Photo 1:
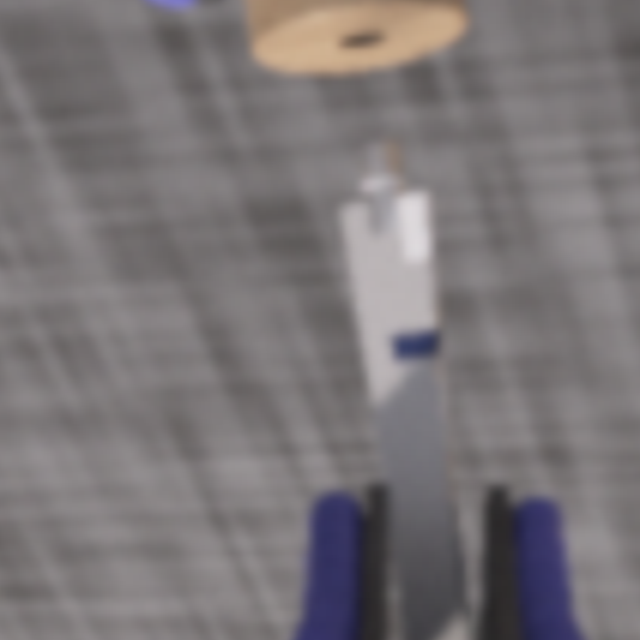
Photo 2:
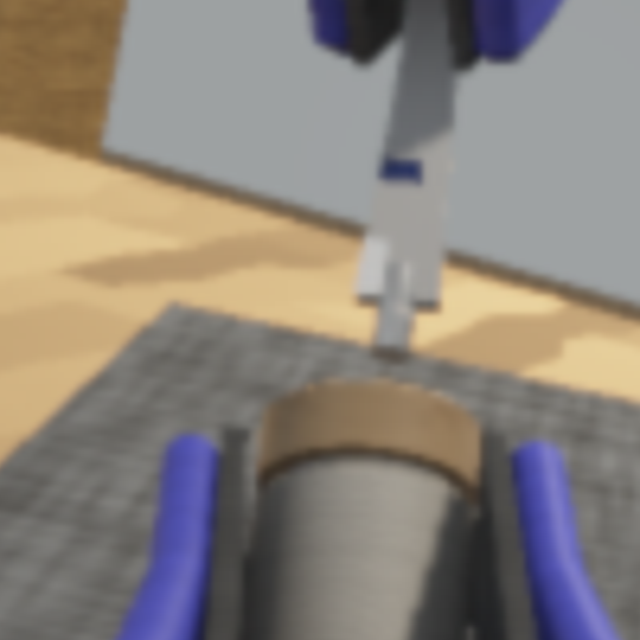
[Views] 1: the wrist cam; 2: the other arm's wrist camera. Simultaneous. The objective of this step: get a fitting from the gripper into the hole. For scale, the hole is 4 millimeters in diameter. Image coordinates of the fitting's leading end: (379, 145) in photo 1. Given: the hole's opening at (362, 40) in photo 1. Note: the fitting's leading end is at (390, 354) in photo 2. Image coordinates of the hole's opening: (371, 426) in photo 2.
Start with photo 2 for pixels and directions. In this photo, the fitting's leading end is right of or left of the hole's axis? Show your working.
Leading end at (390, 354), hole at (371, 426)
Gap along the axis ≈ 8.2 mm
Pushed straight in, it lands at (383, 444)
Its miss has a component of 13.1 px right
Scale that way ≈ 12.37 px/mm
Offset = 13.1 / 12.37 = 1.1 mm
Answer: Right

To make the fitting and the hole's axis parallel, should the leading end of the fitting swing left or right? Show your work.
Leading end at (390, 354)
30 mm back along its center line: (429, 57)
If it were straight, that would be at (412, 55)
The difference has a component of 17.0 px right
At about 11.17 px/mm, that's 17.0 / 11.17 = 1.5 mm
Its tail end leans asin(1.5 / 30) = 3° that way, so its leading end points left
Answer: Right

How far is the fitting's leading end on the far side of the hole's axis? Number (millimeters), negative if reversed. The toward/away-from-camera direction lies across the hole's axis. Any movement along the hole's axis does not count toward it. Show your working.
Photo 2: leading end at (390, 354), hole at (371, 426)
Photo 1: leading end at (379, 145), hole at (362, 40)
Let g be the gap along the axis, d the offset away from photo 2's camera, and s the offset to the right in photo 2
s ≈ 1.1 mm
In photo 2 it looks 6.0 mm out along the axis: 0.91 g - 0.42 d = 6.0
In photo 1 it looks 8.8 mm out along the axis: 0.96 g + 0.27 d + 0.08 s = 8.8
Solving: g = 8.1 mm, d = 3.3 mm
Answer: 3.3

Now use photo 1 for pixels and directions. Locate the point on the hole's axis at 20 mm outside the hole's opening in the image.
(402, 275)

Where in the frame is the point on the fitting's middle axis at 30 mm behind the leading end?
(421, 502)

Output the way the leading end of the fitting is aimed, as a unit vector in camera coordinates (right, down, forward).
[-0.13, -0.98, 0.16]

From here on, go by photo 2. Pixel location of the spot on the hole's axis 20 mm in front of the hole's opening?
(388, 211)

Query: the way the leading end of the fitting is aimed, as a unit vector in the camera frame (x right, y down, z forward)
[-0.09, 0.85, -0.51]

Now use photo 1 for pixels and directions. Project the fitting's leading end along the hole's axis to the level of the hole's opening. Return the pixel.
(363, 52)
